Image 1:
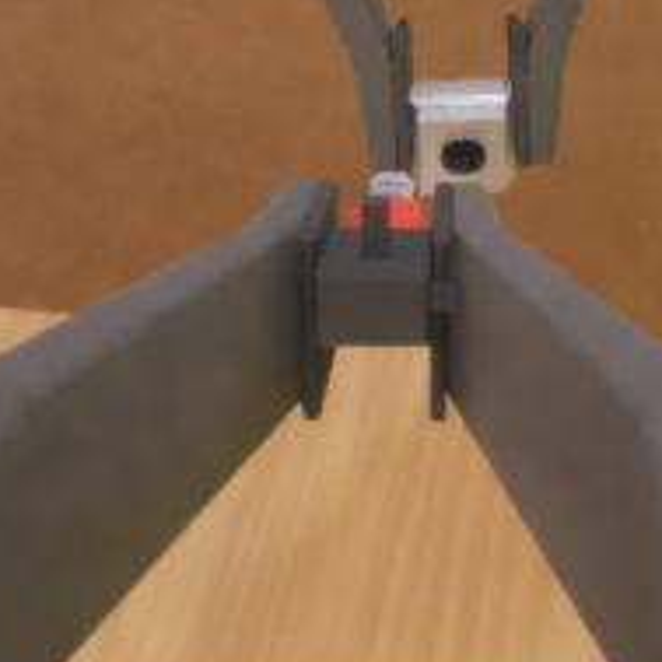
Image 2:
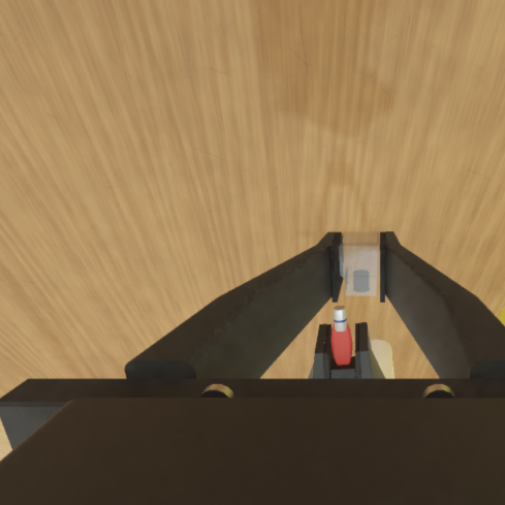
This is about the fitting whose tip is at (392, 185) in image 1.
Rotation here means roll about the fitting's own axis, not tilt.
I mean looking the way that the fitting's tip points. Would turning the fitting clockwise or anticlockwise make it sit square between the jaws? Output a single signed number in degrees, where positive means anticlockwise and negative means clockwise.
0
